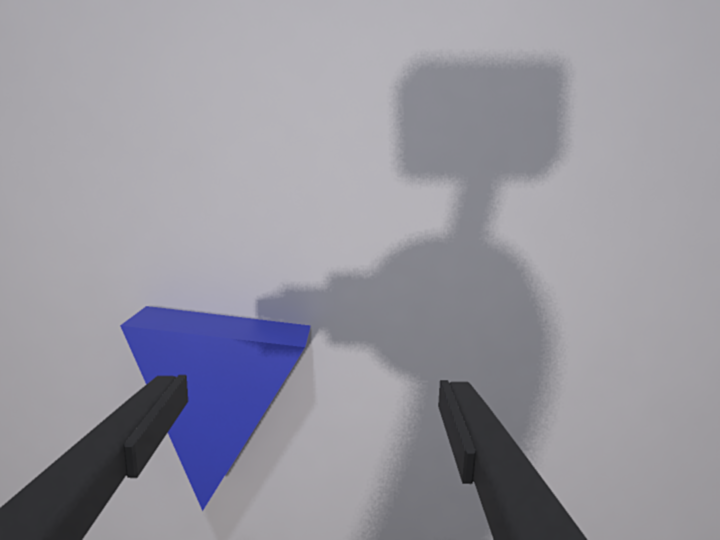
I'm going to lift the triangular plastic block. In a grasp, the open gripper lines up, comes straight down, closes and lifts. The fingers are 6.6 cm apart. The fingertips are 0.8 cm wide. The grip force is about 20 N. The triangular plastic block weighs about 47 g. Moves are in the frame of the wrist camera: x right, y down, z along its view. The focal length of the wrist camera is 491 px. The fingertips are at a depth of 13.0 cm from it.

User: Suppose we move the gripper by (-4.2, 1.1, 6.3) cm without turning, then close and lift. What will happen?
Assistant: It's held firmly, and lifts cleanly.

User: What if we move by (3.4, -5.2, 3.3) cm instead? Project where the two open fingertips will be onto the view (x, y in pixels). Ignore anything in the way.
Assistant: (324, 206) and (523, 210)

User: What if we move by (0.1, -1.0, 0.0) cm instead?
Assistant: (190, 351) and (440, 356)

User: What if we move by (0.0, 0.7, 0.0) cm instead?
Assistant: (189, 416) and (439, 420)

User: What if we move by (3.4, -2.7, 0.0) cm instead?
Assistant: (319, 285) and (568, 291)

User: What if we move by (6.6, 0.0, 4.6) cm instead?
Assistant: (418, 357) and (602, 360)

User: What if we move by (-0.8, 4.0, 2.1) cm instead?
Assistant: (186, 502) and (402, 506)

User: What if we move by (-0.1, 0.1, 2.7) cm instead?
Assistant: (214, 369) and (420, 373)
